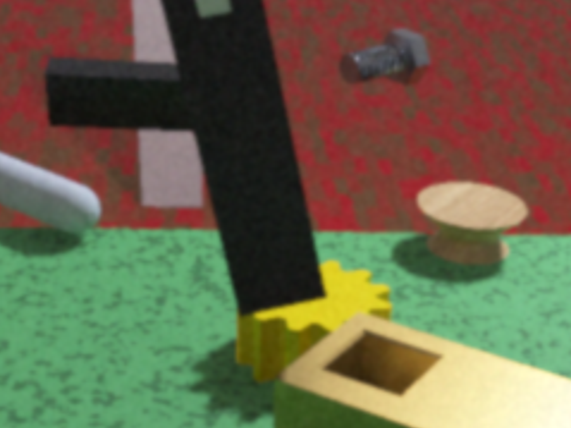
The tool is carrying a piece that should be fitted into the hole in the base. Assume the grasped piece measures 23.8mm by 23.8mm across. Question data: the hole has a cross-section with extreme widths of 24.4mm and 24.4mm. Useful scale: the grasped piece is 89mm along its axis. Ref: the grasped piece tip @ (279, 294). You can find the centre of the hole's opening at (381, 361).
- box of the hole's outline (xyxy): [320, 330, 440, 394]

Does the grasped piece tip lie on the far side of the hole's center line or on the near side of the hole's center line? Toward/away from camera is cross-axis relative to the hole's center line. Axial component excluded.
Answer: far side

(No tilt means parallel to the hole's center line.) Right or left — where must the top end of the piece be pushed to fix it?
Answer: It must be pushed to the right.

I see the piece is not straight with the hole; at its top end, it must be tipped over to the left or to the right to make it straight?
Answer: It must be tipped to the right.
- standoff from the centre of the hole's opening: 12.4 mm
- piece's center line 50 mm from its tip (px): (237, 112)
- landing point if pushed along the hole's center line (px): (278, 333)
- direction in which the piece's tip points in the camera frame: [0.14, 0.88, 0.45]

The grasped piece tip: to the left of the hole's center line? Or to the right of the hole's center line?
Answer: left

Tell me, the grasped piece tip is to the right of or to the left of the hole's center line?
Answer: left

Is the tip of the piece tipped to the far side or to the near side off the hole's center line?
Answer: near side

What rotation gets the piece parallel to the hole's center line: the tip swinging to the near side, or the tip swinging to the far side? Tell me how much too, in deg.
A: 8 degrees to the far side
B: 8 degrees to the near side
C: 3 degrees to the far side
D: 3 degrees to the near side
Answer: A
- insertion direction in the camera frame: [-0.11, 0.83, 0.55]

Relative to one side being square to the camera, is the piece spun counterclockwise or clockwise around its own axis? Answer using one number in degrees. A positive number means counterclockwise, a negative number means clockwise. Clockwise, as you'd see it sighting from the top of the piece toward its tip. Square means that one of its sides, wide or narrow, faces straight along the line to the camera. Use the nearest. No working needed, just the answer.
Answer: 1
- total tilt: 16 degrees
